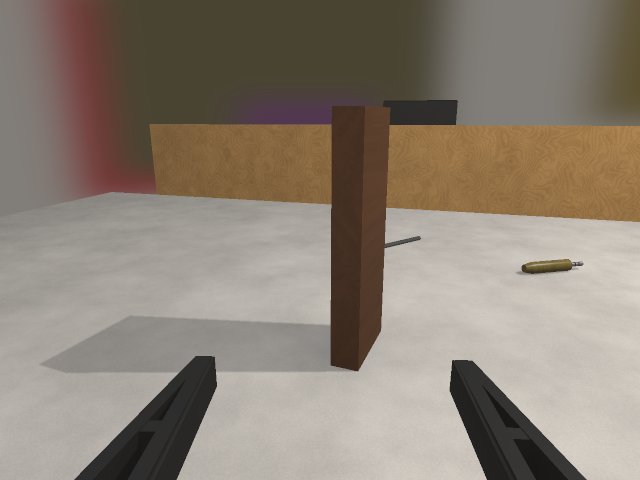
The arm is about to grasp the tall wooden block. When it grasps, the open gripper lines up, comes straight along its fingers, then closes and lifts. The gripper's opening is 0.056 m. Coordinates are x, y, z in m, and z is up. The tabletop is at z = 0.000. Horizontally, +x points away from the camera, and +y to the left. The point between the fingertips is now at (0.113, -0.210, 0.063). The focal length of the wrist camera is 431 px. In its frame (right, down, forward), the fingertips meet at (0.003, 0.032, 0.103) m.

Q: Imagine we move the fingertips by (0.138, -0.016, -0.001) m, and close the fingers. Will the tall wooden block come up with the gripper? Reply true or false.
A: true

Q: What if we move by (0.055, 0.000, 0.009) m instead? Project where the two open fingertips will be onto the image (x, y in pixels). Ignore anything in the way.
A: (249, 261) and (407, 262)

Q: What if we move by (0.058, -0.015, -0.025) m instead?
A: (293, 342) and (440, 344)

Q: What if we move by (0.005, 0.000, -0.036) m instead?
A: (229, 474) and (434, 479)

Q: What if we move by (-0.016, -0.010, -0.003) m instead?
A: (247, 428) and (521, 434)
